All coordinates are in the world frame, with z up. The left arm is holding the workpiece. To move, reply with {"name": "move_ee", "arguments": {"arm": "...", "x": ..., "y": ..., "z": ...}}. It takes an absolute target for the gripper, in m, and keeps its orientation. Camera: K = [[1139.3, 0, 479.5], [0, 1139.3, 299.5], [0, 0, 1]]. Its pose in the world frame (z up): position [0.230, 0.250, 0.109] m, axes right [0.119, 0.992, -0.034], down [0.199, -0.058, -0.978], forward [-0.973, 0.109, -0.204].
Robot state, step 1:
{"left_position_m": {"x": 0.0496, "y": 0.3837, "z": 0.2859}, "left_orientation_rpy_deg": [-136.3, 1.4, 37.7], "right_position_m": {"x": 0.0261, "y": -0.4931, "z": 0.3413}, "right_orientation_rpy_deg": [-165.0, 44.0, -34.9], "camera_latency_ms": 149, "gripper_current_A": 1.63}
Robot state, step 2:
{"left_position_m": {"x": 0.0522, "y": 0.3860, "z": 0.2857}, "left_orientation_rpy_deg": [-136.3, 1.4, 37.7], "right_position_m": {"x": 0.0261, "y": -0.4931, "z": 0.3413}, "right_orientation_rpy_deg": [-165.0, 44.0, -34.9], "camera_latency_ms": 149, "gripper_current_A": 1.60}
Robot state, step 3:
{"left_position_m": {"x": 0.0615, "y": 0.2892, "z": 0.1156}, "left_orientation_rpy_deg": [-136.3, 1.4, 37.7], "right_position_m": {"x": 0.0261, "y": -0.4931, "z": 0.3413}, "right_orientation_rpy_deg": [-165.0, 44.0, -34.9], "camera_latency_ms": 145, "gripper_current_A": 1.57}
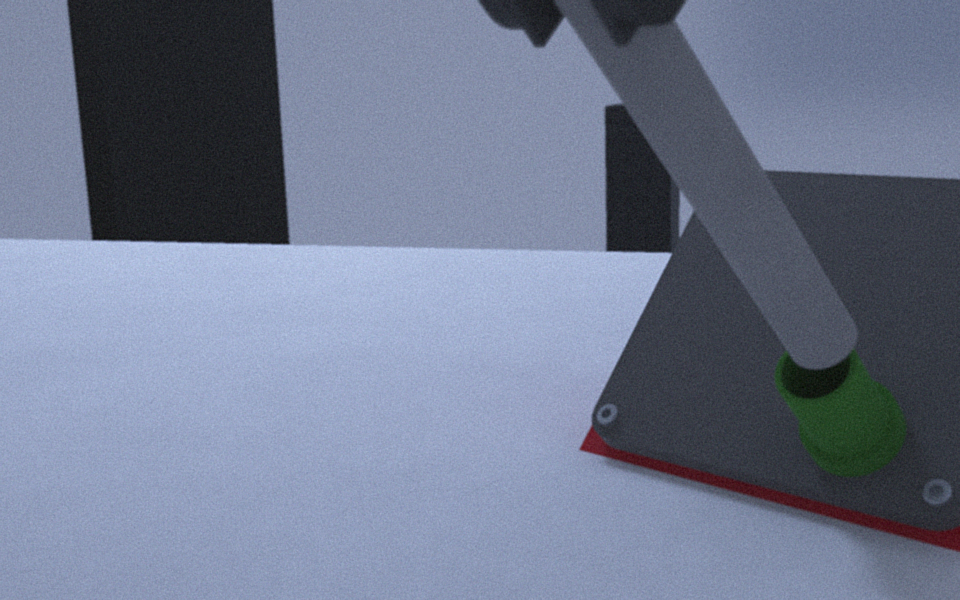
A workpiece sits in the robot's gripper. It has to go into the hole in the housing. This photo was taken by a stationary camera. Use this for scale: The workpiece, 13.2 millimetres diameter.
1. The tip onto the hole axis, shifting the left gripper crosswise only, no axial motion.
{"name": "move_ee", "arguments": {"arm": "left", "x": 0.0618, "y": 0.2860, "z": 0.1129}}

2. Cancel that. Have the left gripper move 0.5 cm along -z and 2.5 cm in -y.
{"name": "move_ee", "arguments": {"arm": "left", "x": 0.0615, "y": 0.2642, "z": 0.1106}}

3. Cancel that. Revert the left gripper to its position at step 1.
{"name": "move_ee", "arguments": {"arm": "left", "x": 0.0496, "y": 0.3837, "z": 0.2859}}
